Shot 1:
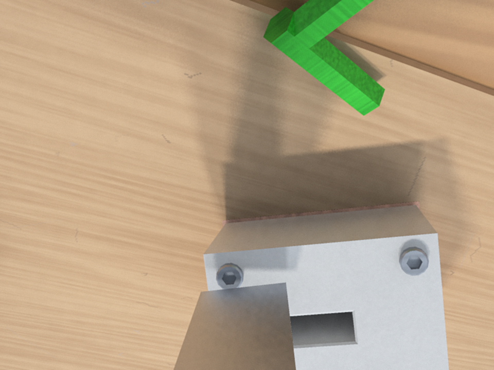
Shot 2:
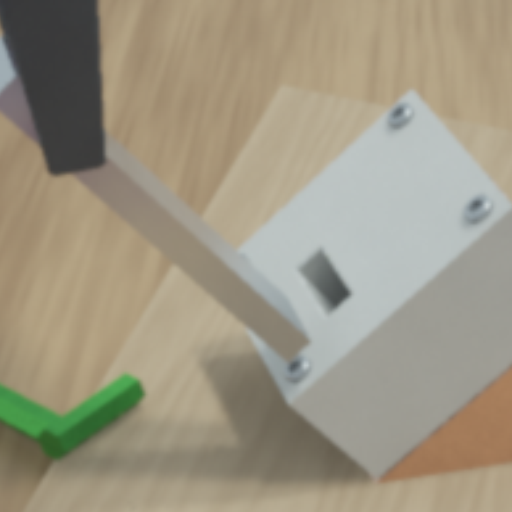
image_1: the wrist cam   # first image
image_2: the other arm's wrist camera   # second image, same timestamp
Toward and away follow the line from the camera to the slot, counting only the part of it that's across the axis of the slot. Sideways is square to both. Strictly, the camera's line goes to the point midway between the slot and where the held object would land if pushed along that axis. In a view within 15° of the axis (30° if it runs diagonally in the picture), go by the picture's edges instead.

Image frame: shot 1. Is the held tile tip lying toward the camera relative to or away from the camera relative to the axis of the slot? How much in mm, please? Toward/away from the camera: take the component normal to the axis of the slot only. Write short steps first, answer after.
Shot 1: tip at [245, 301], slot at [312, 330]
Shot 2: tip at [288, 330], slot at [322, 281]
Let g be the gap along the axis, d the offset away from shot 1's camera, and s the offset to the right in shot 1
s ≈ -15.5 mm
In shot 1 it looks -4.9 mm out along the axis: 0.37 g + 0.92 d + 0.13 s = -4.9
In shot 2 it looks -1.6 mm out along the axis: 0.79 g - 0.26 d + 0.56 s = -1.6
Solving: g = 7.0 mm, d = -6.0 mm
Answer: Toward, 6.0 mm

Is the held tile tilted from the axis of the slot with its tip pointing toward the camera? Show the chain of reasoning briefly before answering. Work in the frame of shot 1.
Tip at [245, 301]
30 mm back along its center line: [239, 356]
If it were straight, that would be at [223, 361]
The difference has a component of 8.2 px toward the camera
At about 5.6 px/mm, that's 8.2 / 5.6 = 1.5 mm
Its tail end leans asin(1.5 / 30) = 3° that way, so its tip points away from the camera
Answer: No

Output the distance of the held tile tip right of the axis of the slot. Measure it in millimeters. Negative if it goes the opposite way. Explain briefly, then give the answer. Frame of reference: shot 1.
Tip at [245, 301], slot at [312, 330]
Gap along the axis ≈ 6.9 mm
Pushed straight in, it lands at [249, 291]
Its miss has a component of 69.5 px left
Scale that way ≈ 4.48 px/mm
Offset = 69.5 / 4.48 = 15.5 mm
Answer: -15.5

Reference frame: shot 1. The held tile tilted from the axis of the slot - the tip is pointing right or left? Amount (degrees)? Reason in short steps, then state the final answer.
Tip at [245, 301]
30 mm back along its center line: [239, 356]
If it were straight, that would be at [223, 361]
The difference has a component of 15.0 px right
At about 5.97 px/mm, that's 15.0 / 5.97 = 2.5 mm
Its tail end leans asin(2.5 / 30) = 5° that way, so its tip points left
Answer: Left, 5°

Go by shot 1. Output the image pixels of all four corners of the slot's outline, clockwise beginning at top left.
[269, 318], [352, 312], [355, 342], [272, 347]

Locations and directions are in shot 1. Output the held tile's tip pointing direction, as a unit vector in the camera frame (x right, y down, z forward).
[0.03, -0.12, 0.99]

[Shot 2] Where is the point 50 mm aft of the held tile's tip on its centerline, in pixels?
[114, 174]

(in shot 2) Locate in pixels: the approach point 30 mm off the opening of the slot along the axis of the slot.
[235, 196]

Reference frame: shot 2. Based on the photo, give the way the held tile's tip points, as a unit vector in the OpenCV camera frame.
[0.63, 0.47, 0.63]

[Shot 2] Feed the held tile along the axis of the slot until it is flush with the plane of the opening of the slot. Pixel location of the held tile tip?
[307, 348]

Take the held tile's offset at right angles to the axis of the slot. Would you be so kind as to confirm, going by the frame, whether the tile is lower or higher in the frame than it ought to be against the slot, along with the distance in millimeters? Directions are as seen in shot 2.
Lower, 12.1 mm

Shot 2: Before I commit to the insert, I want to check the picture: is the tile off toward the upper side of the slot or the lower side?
It's off toward the lower side in the picture.
